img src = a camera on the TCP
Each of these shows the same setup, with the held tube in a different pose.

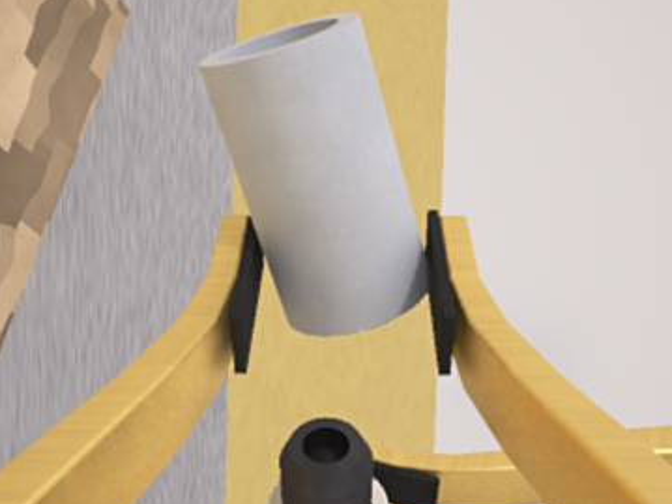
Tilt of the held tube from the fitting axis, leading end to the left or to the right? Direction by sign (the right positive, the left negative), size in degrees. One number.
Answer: 16

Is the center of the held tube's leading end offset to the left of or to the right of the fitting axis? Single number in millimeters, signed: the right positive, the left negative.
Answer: 5.5
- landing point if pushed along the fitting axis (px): [357, 445]
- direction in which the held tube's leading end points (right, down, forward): [0.29, 0.89, 0.35]

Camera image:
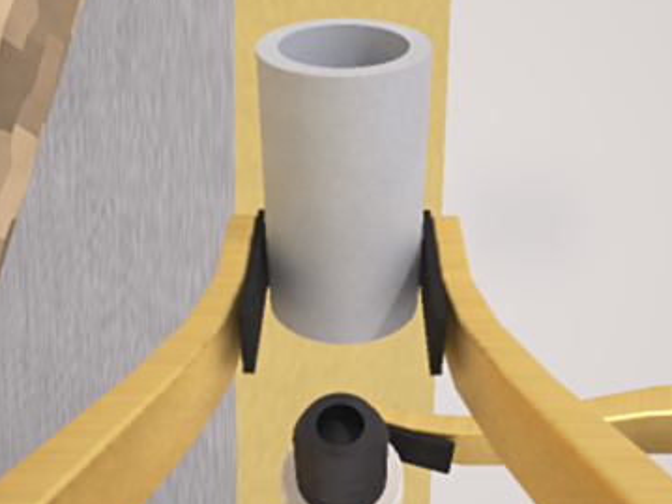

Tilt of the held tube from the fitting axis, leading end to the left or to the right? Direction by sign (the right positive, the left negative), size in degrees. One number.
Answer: -1

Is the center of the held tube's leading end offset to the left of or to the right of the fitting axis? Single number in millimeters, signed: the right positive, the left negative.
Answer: 1.0
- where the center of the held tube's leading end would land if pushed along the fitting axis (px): [345, 395]
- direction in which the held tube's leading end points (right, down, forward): [0.01, 0.85, 0.53]

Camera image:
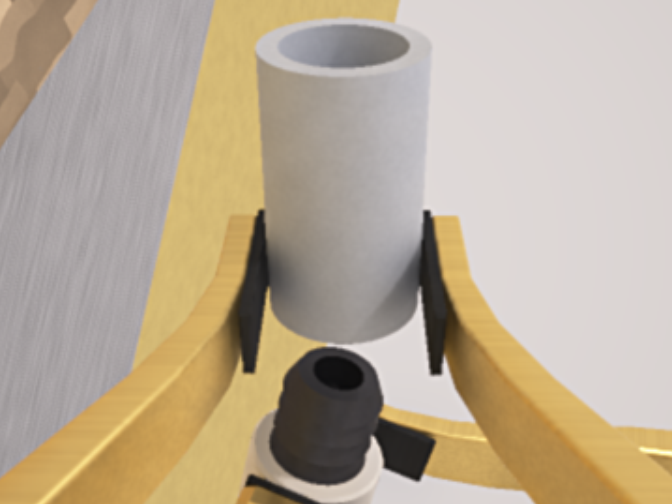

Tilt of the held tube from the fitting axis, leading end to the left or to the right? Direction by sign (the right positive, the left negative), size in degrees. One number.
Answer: 12

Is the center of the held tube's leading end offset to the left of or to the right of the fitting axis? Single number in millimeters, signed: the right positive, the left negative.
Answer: -2.3
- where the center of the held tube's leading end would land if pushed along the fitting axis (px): [327, 361]
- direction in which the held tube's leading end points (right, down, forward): [0.01, 0.85, 0.53]

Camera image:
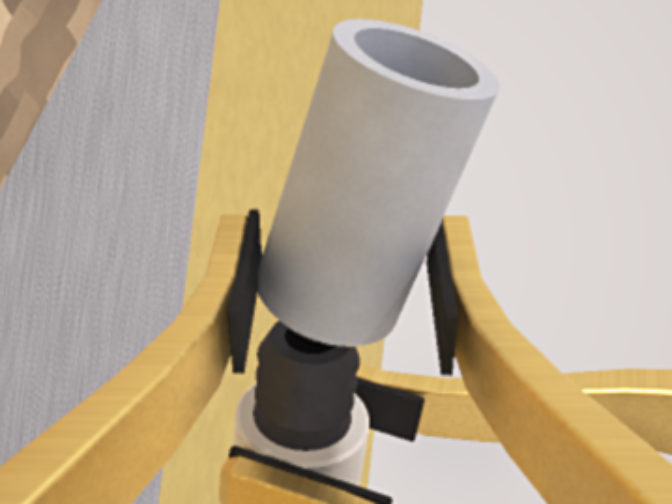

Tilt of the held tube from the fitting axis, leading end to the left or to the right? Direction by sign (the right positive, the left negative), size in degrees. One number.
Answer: -12

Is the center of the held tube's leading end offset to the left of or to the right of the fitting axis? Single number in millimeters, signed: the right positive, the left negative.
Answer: 1.8
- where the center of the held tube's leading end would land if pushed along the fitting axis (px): [321, 338]
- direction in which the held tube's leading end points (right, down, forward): [-0.29, 0.80, 0.52]

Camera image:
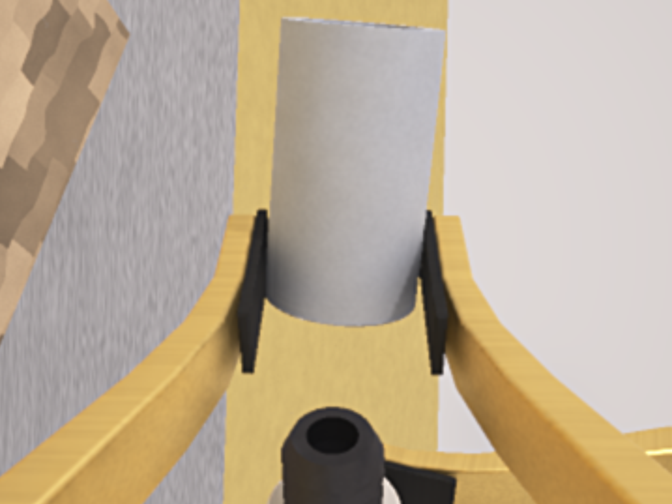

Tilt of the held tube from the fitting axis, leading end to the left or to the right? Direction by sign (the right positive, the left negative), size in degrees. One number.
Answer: -5

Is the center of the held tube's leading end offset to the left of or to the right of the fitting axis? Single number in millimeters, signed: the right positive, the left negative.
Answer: 1.3
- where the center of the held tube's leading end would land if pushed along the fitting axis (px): [340, 406]
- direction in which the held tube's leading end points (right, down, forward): [-0.08, 0.96, 0.27]

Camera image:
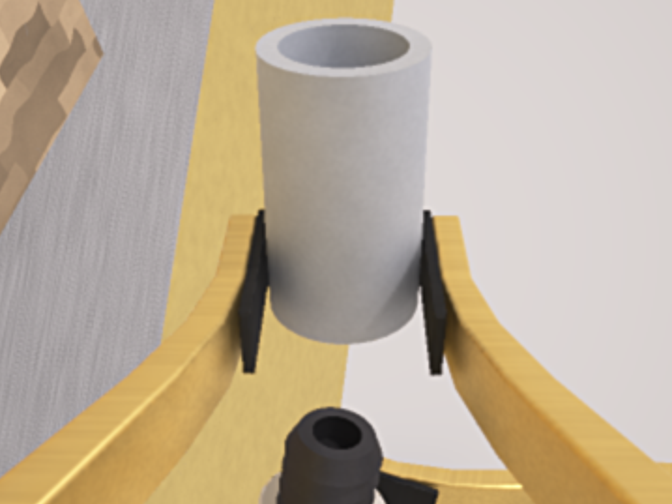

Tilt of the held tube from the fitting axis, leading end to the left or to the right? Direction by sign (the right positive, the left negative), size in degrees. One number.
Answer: 8

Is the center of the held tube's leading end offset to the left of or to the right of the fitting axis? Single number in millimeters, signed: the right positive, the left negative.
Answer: -2.7
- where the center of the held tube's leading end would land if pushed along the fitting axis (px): [322, 422]
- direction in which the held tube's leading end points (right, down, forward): [0.01, 0.85, 0.53]

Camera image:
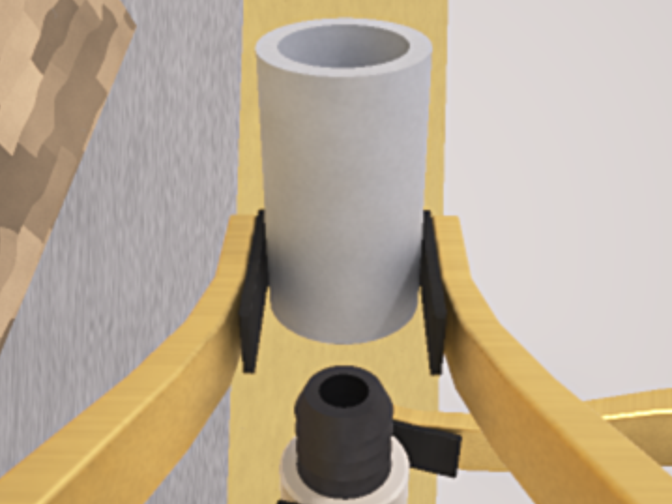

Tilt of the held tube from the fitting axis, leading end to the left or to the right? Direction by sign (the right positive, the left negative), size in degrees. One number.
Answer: 0

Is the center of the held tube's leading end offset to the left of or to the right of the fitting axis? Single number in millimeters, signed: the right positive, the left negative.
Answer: 0.0
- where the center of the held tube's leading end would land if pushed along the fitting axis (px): [343, 390]
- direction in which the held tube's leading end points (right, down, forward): [0.01, 0.85, 0.53]

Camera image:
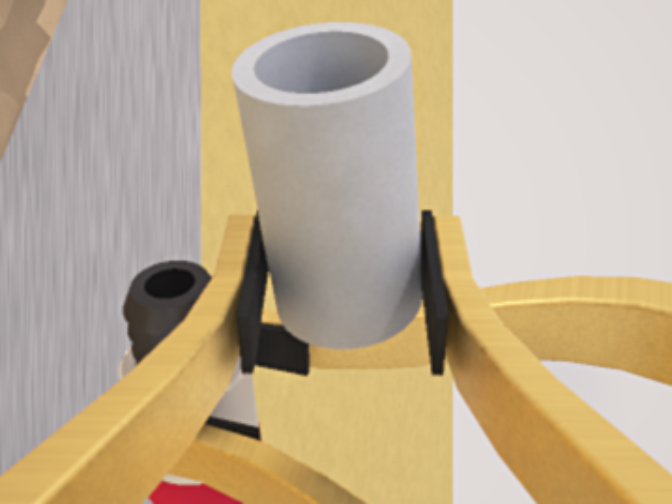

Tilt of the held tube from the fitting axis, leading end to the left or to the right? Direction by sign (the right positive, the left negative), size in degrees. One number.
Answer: 4

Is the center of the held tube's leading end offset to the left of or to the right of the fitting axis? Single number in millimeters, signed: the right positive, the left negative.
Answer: 28.1
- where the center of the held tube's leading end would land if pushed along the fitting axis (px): [349, 303]
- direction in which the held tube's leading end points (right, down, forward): [0.11, 0.78, 0.61]
